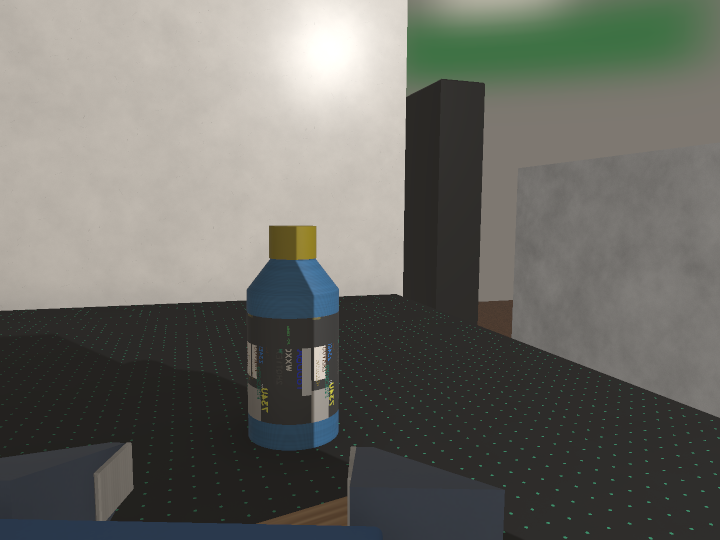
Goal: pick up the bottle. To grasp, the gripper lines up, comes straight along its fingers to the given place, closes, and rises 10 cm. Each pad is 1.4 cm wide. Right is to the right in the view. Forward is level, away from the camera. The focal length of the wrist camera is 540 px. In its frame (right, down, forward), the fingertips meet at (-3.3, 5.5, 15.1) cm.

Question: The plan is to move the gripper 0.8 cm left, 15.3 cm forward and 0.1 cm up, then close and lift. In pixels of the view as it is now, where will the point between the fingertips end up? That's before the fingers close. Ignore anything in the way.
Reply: (286, 337)

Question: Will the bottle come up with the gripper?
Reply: No.

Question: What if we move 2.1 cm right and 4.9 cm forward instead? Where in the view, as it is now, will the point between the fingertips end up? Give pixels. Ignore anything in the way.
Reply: (327, 405)

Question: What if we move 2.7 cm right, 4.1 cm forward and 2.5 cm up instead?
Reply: (343, 344)

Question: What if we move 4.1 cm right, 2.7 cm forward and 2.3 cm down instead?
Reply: (383, 496)
